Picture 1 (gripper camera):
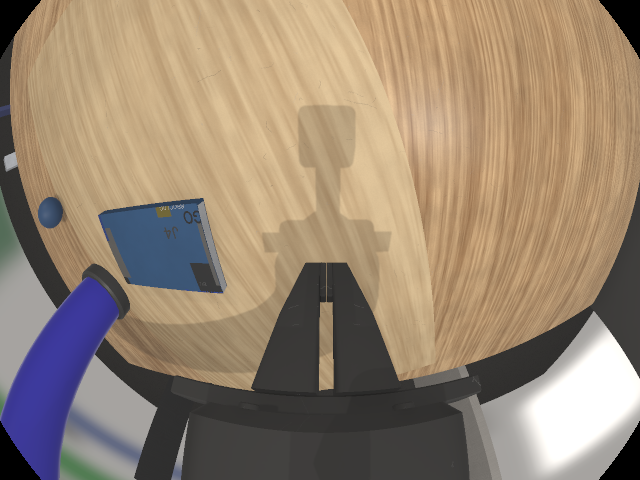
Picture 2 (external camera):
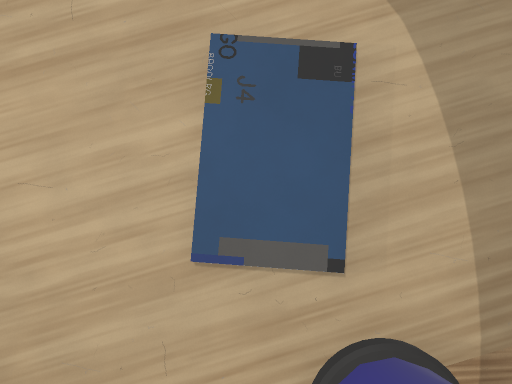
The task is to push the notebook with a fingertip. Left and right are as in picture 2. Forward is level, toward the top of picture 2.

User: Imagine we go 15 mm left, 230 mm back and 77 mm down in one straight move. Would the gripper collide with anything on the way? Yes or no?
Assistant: Yes
